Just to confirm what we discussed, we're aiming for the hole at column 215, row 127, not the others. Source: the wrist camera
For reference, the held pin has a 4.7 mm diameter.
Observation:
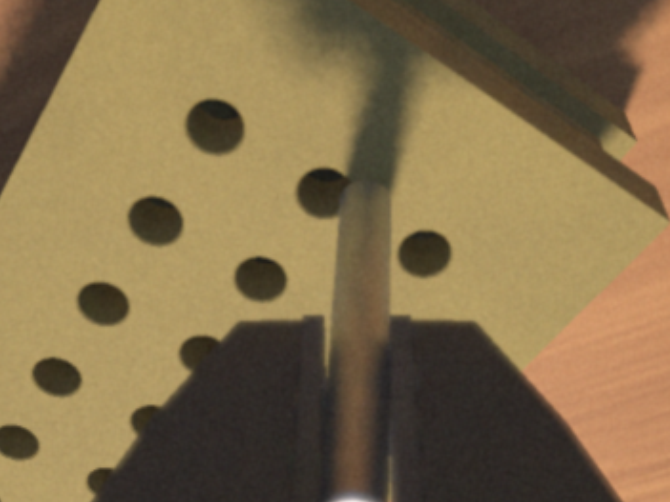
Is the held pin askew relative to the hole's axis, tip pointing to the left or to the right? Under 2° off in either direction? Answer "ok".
ok
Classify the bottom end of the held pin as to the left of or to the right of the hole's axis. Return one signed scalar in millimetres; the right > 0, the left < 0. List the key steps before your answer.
Tip at (365, 200), hole at (215, 127)
Gap along the axis ≈ 0.2 mm
Pushed straight in, it lands at (365, 198)
Its miss has a component of 158.1 px to the right
Scale that way ≈ 11.17 px/mm
Offset = 158.1 / 11.17 = 14.2 mm
Final answer: 14.2
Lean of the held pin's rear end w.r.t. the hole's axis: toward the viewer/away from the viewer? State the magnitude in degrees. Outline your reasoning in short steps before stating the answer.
If it were straight, the held pin would be seen about 29° from end-on
It's seen about 32° from end-on
Its rear end leans 32 - 29 = 3° away from the viewer, so its tip points toward the viewer
Final answer: Away, 3°
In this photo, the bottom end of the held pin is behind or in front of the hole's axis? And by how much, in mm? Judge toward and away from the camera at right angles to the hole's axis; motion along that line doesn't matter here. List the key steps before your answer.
Tip at (365, 200), hole at (215, 127)
Gap along the axis ≈ 0.2 mm
Pushed straight in, it lands at (365, 198)
Its miss has a component of 50.0 px away from the viewer
Scale that way ≈ 10.1 px/mm
Offset = 50.0 / 10.1 = 5.0 mm
Final answer: Behind, 5.0 mm
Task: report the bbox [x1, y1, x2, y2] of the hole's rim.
[185, 99, 244, 153]
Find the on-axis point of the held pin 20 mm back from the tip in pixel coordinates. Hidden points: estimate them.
(360, 336)
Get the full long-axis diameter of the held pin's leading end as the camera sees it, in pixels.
41 px
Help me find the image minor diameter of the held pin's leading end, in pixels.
35 px
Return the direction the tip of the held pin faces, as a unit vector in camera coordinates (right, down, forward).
[0.03, -0.69, 0.73]
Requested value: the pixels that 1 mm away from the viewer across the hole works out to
10.6
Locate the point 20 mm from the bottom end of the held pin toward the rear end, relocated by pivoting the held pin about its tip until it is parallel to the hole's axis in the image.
(364, 329)
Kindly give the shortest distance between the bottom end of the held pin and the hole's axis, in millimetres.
15.0 mm
